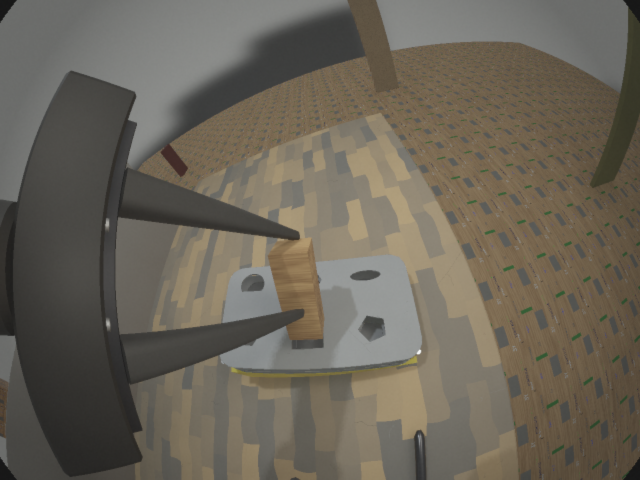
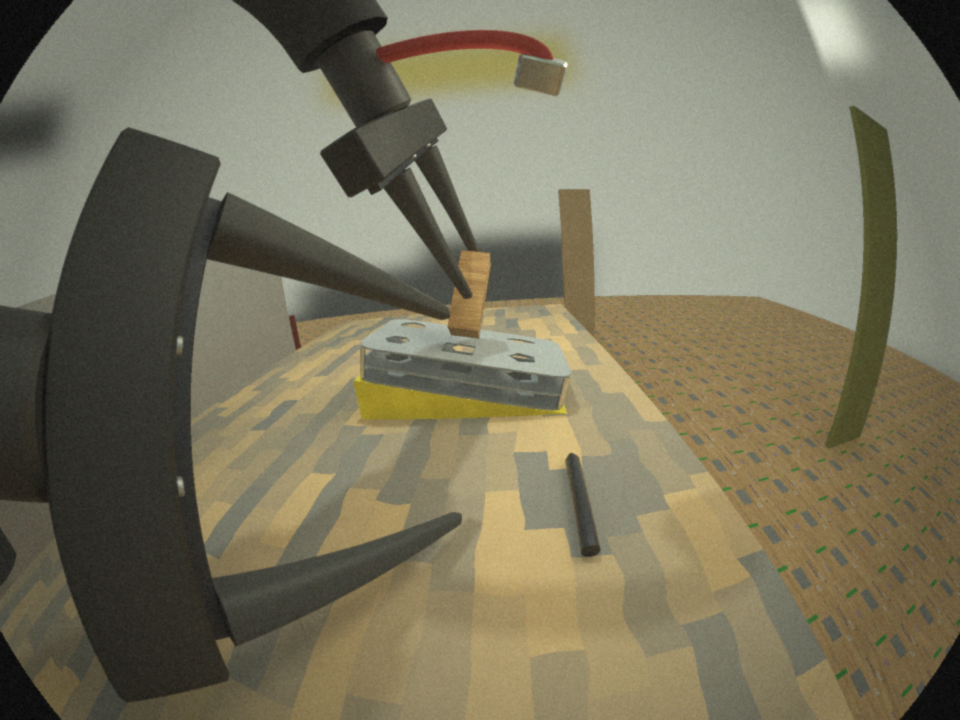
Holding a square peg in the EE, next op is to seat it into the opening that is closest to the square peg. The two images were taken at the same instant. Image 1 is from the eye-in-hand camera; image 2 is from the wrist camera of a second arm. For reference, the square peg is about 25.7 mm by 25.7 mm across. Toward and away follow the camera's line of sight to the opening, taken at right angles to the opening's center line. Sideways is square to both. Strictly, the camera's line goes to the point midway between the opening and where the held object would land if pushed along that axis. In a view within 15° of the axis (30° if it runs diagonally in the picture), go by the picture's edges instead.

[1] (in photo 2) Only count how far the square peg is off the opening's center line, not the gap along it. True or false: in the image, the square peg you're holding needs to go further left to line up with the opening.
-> True

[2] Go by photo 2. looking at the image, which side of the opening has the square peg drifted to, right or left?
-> right

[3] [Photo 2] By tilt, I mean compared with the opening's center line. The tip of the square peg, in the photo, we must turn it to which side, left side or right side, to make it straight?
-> right

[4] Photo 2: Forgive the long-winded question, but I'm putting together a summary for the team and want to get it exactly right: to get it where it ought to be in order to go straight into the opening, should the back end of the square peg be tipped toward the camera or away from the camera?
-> Toward
